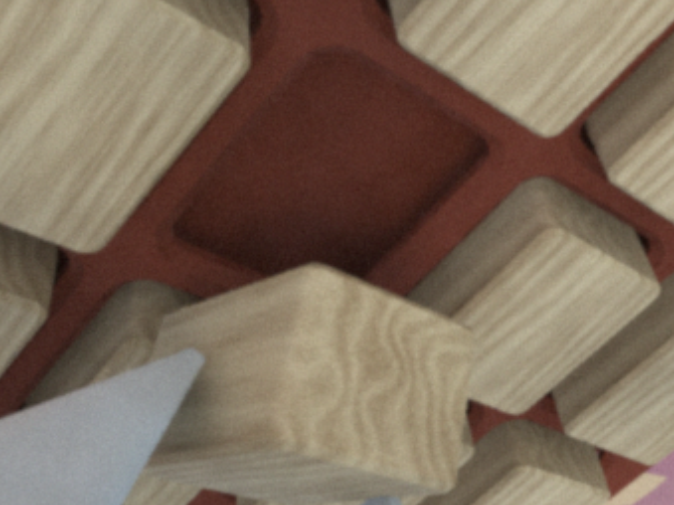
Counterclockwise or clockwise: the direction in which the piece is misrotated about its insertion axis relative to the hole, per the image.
clockwise

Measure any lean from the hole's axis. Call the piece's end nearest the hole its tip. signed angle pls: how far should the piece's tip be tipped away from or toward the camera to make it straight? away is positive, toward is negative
+24.2°

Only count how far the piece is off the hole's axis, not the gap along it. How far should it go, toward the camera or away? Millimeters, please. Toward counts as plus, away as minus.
+8 mm

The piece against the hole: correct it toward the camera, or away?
toward the camera

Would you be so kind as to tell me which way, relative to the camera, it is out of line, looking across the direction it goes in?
Away from the camera

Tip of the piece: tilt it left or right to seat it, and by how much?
Left by 16.4°

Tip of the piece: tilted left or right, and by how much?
Right by 16.4°

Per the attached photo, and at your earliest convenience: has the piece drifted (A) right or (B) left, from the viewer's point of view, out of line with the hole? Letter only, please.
B
